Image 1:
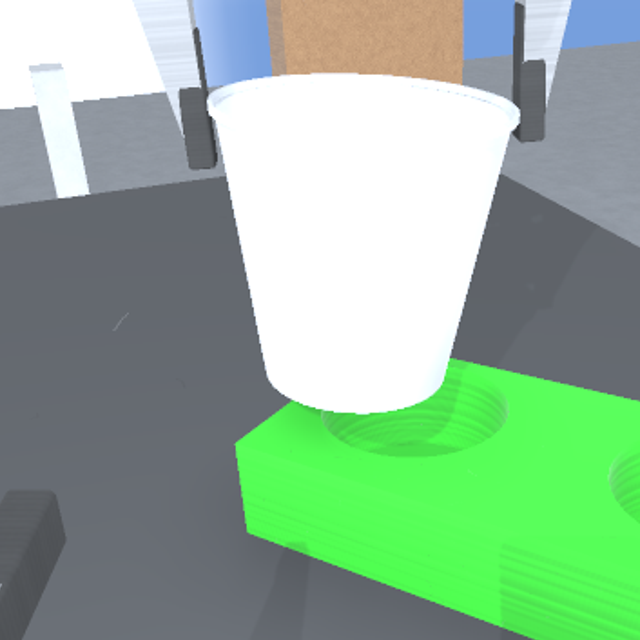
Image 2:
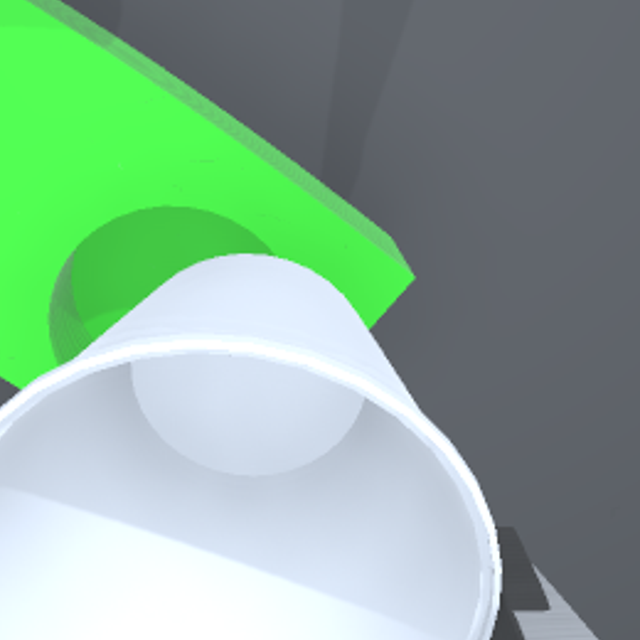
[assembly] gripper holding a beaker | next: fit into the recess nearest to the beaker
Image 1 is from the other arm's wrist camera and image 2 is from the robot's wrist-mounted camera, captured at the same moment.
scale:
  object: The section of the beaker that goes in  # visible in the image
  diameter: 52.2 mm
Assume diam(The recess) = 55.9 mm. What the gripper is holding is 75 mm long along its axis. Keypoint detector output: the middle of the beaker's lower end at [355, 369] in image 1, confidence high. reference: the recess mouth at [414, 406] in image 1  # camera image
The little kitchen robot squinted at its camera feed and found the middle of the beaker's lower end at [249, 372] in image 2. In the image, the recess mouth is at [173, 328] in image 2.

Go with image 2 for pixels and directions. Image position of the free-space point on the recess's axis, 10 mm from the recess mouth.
[170, 346]
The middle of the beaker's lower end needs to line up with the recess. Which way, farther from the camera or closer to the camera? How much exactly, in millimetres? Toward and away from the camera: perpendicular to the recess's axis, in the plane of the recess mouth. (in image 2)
4.1 mm closer
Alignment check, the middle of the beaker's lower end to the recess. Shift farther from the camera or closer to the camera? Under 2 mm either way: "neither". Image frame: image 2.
Closer
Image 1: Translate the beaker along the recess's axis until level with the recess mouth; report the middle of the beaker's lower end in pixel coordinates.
[357, 402]
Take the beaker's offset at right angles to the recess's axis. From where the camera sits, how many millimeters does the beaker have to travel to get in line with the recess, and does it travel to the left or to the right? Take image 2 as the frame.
16.9 mm, to the left
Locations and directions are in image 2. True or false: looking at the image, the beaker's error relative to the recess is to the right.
True
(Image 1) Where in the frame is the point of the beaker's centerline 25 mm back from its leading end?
[358, 289]
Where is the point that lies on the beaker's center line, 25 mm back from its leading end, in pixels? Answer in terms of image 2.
[240, 429]
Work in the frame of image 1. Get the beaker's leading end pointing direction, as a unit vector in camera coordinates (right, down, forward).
[-0.04, 0.86, 0.52]
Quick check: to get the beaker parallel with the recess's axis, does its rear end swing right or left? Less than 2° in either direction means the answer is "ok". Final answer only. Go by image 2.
Right
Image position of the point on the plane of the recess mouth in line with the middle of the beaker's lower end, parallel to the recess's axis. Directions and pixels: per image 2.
[248, 350]
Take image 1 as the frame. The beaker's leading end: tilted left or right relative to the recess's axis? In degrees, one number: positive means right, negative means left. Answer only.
-4
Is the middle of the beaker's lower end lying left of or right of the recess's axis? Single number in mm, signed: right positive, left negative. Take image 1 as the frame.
-17.0
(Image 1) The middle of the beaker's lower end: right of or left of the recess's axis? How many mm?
17.0 mm left
